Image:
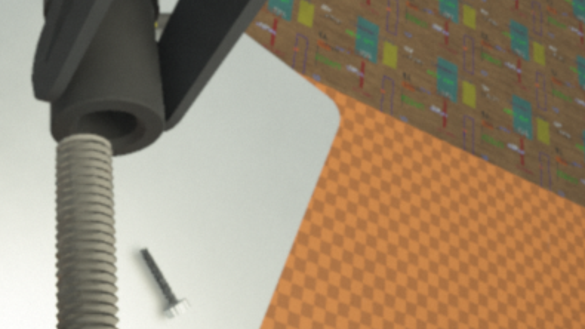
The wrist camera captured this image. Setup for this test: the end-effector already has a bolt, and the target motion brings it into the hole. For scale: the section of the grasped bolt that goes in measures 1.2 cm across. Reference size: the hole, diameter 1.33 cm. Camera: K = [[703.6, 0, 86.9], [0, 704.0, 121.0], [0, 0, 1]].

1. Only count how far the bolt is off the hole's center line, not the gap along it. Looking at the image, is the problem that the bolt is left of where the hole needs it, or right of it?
It's left of it.
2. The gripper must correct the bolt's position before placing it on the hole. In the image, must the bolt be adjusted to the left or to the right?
To the right
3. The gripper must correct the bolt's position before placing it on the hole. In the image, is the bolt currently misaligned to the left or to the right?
To the left
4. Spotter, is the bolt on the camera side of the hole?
Yes
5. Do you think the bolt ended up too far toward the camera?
Yes
